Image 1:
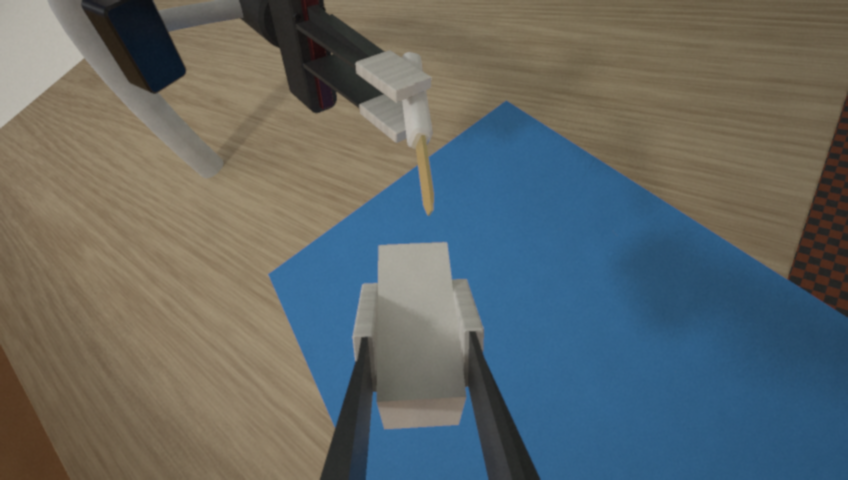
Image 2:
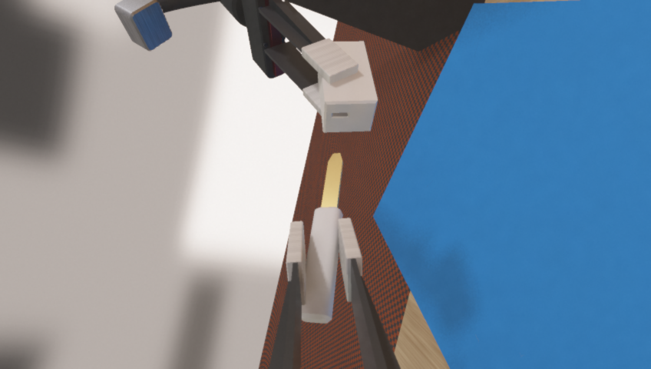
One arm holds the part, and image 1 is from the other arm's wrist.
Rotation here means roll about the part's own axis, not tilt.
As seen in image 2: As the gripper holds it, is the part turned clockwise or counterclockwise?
Counterclockwise
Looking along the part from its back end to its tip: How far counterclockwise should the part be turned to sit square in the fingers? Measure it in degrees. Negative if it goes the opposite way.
-14.9
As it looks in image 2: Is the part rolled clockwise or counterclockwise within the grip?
Counterclockwise
